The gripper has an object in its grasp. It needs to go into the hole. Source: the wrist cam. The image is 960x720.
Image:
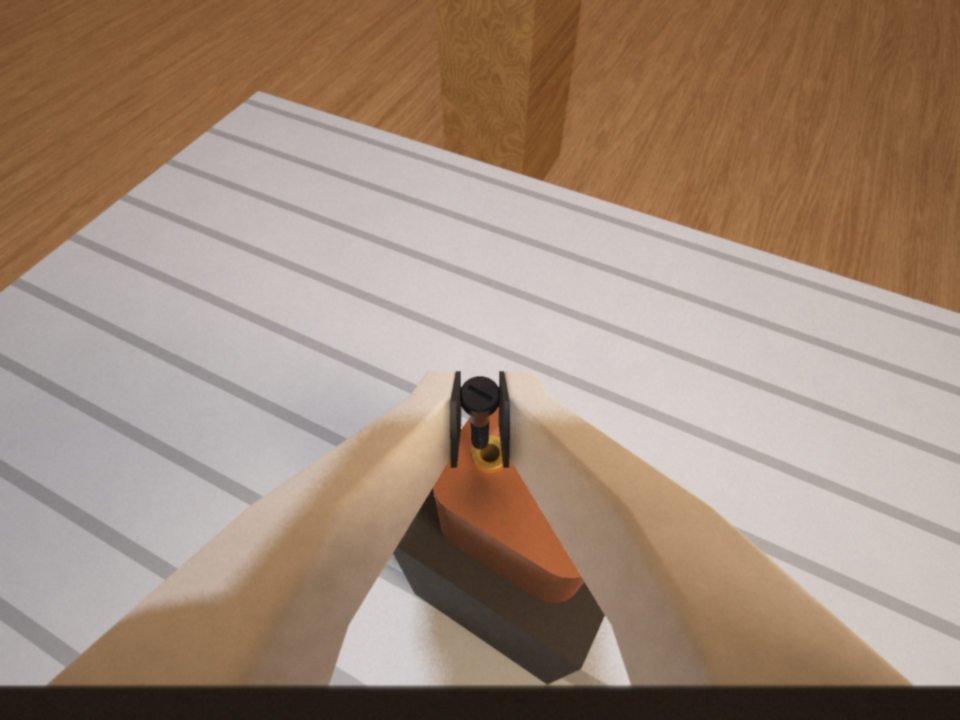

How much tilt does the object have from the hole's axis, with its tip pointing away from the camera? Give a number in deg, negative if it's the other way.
4

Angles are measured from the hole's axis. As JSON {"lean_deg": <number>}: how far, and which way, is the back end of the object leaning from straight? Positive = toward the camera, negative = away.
{"lean_deg": 4}

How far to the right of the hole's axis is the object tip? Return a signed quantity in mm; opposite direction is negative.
-3.4

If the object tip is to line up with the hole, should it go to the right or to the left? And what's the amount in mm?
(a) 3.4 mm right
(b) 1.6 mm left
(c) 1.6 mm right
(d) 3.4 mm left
a

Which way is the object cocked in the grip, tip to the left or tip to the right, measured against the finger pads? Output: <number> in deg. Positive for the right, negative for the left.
0

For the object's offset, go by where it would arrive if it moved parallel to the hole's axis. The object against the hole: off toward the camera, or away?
away

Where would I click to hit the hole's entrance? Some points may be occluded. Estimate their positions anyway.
(489, 451)

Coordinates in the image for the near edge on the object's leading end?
(479, 449)

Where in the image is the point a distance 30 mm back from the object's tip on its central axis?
(479, 404)

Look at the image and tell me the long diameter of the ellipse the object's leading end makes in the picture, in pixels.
17 px

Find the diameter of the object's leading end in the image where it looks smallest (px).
16 px

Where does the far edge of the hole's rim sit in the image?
(490, 441)

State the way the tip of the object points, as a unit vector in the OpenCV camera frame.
[0.00, 0.49, 0.87]

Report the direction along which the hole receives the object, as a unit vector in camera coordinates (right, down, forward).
[0.00, 0.55, 0.84]

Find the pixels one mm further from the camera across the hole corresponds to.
2.7

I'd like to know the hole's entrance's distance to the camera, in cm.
18.7 cm

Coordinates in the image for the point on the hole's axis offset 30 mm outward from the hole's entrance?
(491, 409)

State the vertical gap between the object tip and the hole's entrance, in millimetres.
2.4 mm

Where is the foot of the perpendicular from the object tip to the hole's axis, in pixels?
(490, 448)

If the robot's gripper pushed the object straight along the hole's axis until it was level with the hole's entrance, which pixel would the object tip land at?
(480, 444)

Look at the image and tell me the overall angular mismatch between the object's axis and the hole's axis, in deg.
4°
